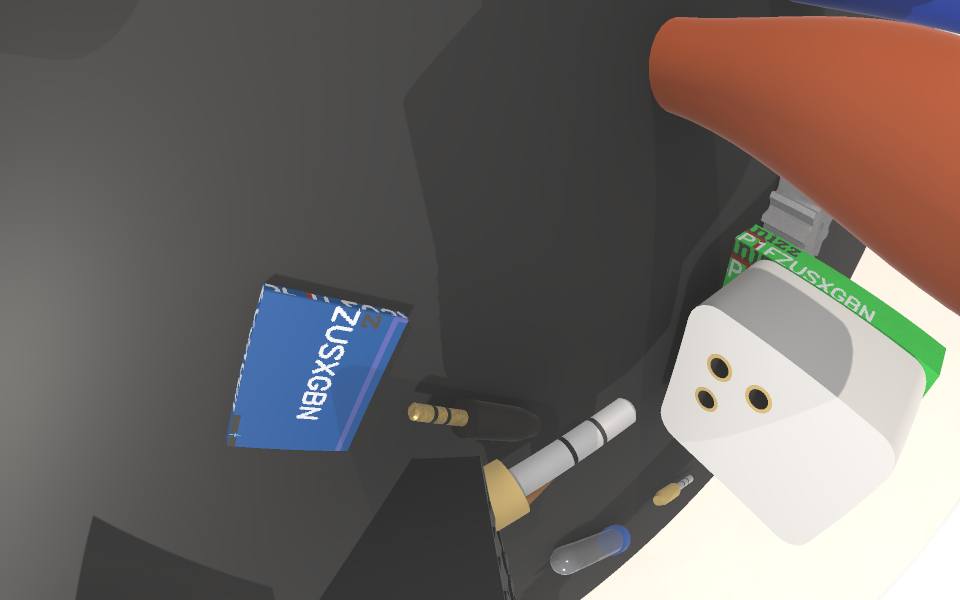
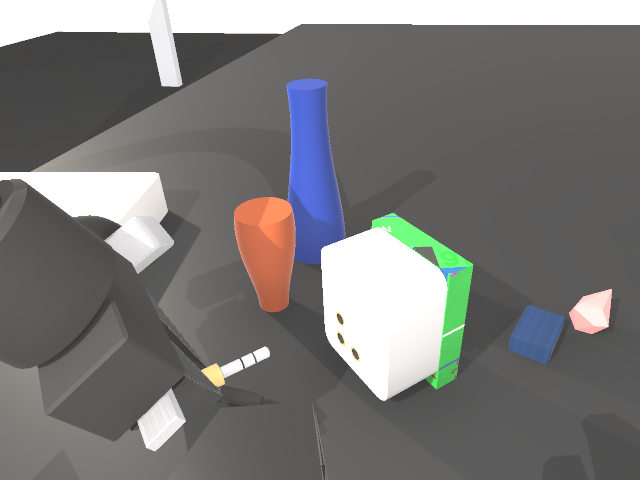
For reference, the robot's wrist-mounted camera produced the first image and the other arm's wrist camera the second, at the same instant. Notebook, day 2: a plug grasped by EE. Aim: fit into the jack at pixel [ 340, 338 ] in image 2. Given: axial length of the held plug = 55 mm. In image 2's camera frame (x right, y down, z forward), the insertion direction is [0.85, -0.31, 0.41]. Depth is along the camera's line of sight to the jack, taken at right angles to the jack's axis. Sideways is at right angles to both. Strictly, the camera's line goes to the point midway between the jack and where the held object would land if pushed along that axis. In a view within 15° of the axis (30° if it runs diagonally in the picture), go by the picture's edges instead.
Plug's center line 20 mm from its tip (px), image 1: [554, 459]
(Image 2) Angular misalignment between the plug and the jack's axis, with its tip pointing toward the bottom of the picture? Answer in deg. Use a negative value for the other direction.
-1
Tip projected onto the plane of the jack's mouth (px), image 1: [731, 327]
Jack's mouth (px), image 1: [719, 368]
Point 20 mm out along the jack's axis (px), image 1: [676, 405]
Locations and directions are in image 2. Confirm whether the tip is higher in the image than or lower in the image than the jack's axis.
Higher
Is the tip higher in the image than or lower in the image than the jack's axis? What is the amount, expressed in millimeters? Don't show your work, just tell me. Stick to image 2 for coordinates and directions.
10.8 mm higher
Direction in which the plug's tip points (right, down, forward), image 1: [0.86, -0.42, 0.30]
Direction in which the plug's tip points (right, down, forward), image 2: [0.85, -0.32, 0.43]
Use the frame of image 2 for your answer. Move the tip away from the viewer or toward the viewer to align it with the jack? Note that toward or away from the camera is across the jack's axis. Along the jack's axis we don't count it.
Toward
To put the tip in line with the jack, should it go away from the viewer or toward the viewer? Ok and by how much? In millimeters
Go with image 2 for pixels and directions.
11.3 mm toward
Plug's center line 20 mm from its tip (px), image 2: [236, 365]
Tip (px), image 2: [268, 351]
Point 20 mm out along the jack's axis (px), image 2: [311, 352]
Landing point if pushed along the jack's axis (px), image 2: [326, 324]
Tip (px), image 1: [629, 408]
